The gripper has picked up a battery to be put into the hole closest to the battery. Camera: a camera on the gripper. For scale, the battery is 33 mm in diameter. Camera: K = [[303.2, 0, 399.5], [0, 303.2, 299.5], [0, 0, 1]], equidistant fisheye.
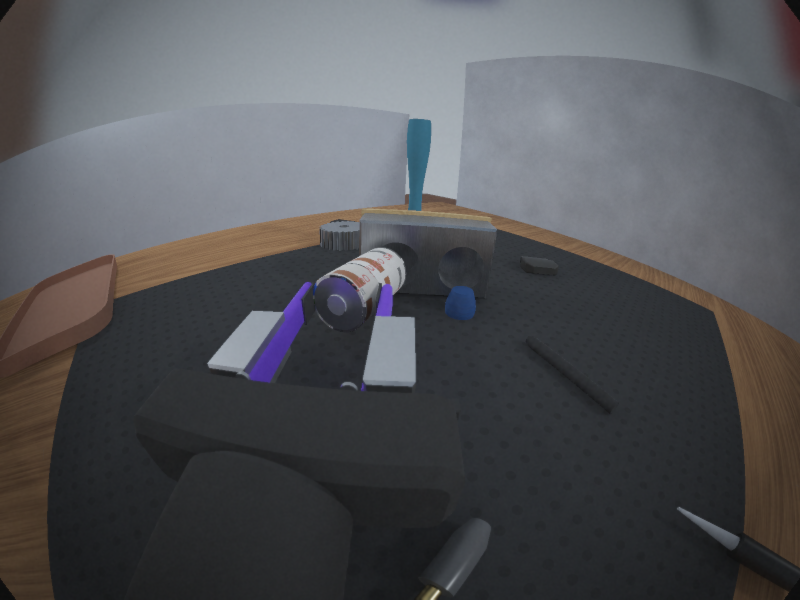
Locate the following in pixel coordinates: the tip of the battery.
(383, 270)

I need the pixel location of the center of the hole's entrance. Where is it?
(396, 265)

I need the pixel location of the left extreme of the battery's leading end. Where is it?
(362, 264)

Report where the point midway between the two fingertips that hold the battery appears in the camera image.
(347, 294)

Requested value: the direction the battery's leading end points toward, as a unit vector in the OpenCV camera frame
[0.35, -0.37, 0.86]

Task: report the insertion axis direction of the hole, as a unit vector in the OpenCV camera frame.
[0.03, -0.45, 0.89]

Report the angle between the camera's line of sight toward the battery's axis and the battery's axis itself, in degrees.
29.4°

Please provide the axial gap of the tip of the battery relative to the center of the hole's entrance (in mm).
11.9 mm

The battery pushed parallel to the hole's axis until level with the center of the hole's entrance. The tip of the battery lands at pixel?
(385, 264)

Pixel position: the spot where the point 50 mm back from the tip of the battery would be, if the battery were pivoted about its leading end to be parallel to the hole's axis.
(376, 304)
